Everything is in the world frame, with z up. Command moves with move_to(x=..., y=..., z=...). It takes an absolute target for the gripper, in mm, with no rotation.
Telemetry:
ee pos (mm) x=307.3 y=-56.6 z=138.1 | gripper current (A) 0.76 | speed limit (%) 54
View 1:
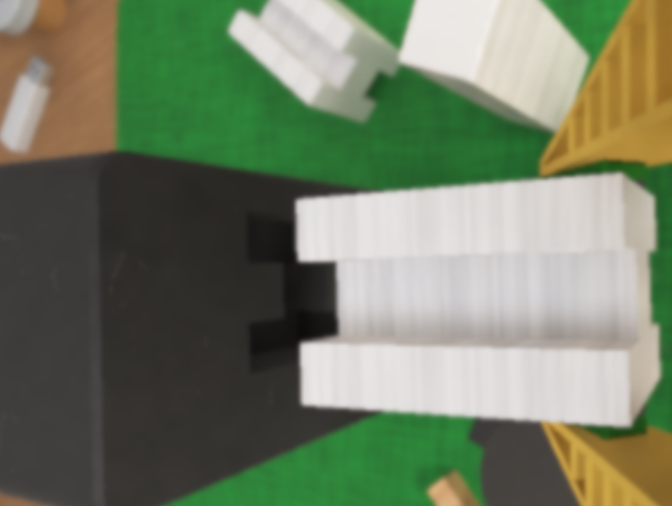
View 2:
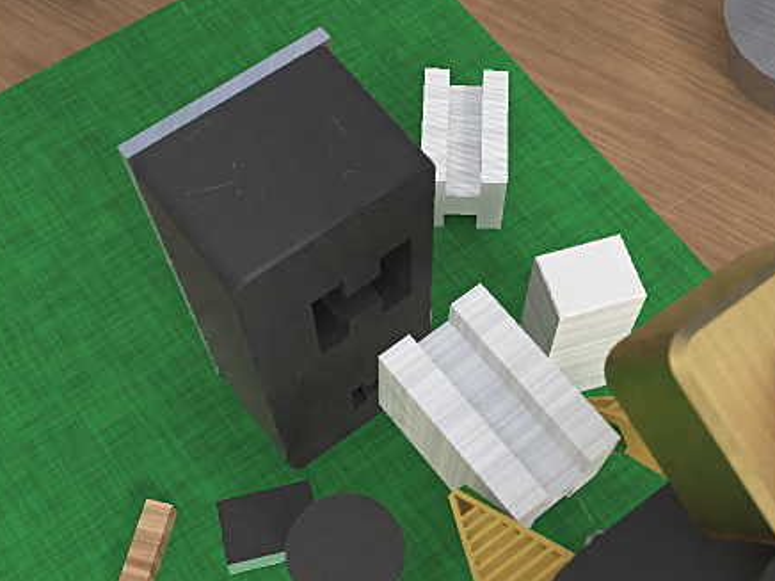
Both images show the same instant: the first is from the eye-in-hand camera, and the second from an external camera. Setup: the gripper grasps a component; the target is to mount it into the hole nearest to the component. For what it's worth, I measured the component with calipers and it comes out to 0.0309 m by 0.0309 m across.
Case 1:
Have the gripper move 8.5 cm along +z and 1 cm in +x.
move_to(x=317.3, y=-56.6, z=223.1)

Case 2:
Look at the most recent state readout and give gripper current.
0.76 A
